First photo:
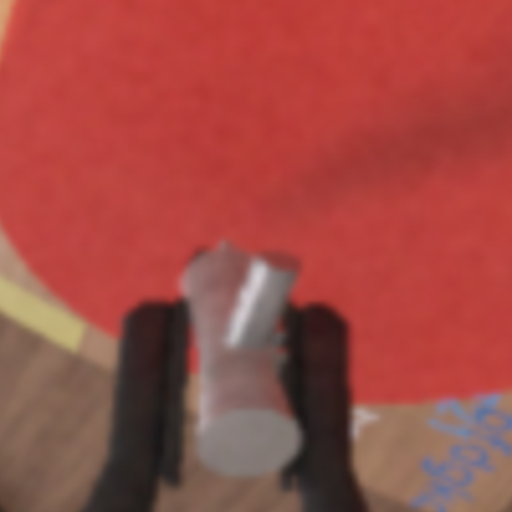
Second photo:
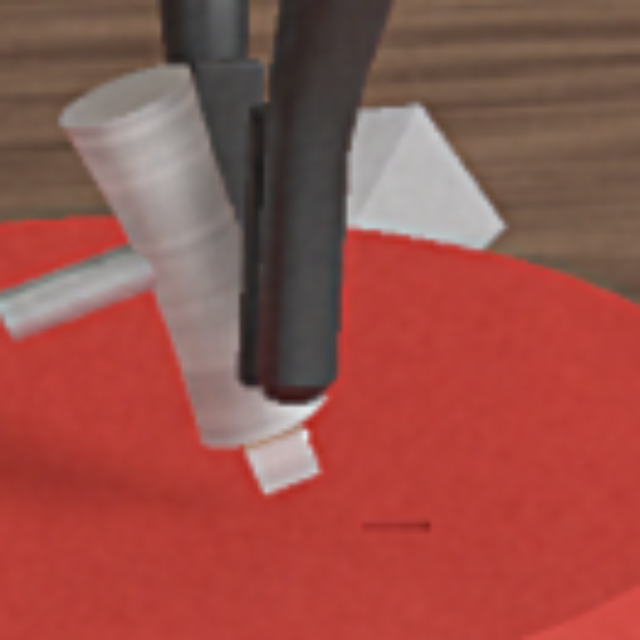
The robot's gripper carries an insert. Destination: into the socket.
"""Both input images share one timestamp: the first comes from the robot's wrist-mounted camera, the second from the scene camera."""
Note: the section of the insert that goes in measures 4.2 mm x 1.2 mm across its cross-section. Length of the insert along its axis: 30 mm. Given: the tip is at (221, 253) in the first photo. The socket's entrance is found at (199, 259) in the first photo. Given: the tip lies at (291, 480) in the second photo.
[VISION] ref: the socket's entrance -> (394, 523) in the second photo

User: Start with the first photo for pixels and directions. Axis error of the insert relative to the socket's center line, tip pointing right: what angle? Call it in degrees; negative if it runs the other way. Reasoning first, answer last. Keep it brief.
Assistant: Tip at (221, 253)
30 mm back along its center line: (247, 442)
If it were straight, that would be at (206, 496)
The difference has a component of 35.7 px right
At about 11.37 px/mm, that's 35.7 / 11.37 = 3.1 mm
Its rear end leans asin(3.1 / 30) = 6° that way, so its tip points left
Final answer: -6
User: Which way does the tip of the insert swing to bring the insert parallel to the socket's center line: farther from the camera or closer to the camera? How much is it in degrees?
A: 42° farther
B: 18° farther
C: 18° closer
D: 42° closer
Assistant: C
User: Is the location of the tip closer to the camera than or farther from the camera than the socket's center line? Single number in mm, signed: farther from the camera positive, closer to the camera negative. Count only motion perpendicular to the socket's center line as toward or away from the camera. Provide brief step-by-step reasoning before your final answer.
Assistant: The first photo: tip at (221, 253), socket at (199, 259)
The second photo: tip at (291, 480), socket at (394, 523)
Let g be the gap along the axis, d the offset away from the first photo's camera, and s the offset to the right in the first photo
s ≈ 2.4 mm
In the first photo it looks -0.9 mm out along the axis: 0.82 g + 0.57 d - 0.01 s = -0.9
In the second photo it looks -7.2 mm across the axis (right is positive): 0.94 d - 0.33 s = -7.2
Solving: g = 3.7 mm, d = -6.8 mm
Final answer: -6.8
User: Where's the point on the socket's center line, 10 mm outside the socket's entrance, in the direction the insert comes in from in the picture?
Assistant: (193, 331)
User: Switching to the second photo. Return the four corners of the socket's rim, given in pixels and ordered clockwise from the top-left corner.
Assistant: (362, 518), (429, 518), (428, 529), (360, 529)
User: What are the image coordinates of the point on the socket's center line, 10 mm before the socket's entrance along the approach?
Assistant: (391, 394)
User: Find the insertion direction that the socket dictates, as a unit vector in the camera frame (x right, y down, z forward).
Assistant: [-0.03, 0.88, 0.48]
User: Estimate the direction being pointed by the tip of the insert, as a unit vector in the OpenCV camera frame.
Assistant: [0.30, 0.81, 0.50]
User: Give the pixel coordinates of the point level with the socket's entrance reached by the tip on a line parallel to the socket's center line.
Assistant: (293, 526)
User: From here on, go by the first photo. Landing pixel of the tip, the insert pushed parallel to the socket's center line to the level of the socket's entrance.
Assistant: (223, 228)
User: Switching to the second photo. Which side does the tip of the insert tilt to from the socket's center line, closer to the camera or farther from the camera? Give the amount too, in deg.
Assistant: 0°
